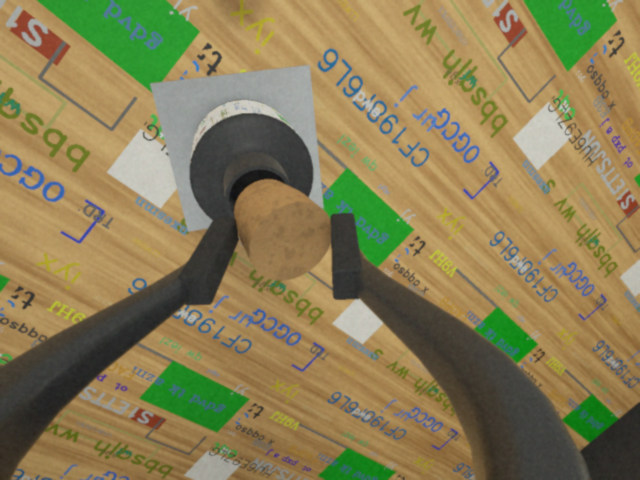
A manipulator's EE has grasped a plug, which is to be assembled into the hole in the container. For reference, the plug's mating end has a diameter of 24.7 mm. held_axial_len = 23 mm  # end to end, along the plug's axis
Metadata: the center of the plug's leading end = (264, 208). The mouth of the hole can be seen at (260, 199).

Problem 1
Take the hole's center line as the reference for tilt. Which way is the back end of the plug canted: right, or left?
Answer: It's canted right.
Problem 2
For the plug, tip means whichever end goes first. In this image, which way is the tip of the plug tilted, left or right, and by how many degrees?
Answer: Left, 12 degrees
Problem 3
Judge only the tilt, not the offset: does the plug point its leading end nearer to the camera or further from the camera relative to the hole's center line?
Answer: Nearer
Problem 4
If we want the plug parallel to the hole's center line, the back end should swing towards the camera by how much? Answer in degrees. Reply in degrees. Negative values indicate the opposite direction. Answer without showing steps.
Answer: 11
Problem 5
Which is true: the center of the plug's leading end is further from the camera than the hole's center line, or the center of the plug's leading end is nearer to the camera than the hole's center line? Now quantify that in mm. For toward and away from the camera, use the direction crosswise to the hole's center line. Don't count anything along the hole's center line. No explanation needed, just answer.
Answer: Nearer, 10.8 mm
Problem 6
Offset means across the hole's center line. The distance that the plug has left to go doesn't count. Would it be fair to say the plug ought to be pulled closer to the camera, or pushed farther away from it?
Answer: pushed
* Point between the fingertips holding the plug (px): (284, 227)
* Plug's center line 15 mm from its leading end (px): (282, 230)
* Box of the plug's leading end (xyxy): [234, 179, 292, 235]
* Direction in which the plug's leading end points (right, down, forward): [-0.46, -0.51, 0.72]
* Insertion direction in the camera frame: [-0.23, -0.43, 0.87]
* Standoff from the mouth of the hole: 38.9 mm
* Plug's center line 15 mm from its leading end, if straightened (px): (269, 225)
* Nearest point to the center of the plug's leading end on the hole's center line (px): (271, 237)
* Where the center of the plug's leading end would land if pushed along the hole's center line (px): (253, 174)
